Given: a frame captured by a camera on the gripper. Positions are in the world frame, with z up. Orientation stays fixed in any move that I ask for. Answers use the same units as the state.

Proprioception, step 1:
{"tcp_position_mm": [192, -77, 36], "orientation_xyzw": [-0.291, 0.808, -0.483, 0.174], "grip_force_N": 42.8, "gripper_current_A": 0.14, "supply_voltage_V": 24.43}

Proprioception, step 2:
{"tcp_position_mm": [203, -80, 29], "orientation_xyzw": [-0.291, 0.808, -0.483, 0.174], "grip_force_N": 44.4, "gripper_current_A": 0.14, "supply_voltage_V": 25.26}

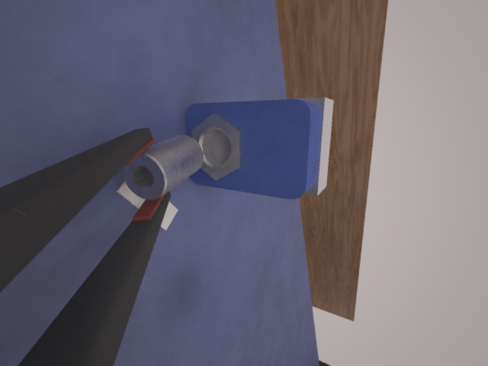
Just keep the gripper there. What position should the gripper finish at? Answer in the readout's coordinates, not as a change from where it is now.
[203, -80, 29]
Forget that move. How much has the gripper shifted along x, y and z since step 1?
[11, -3, -7]
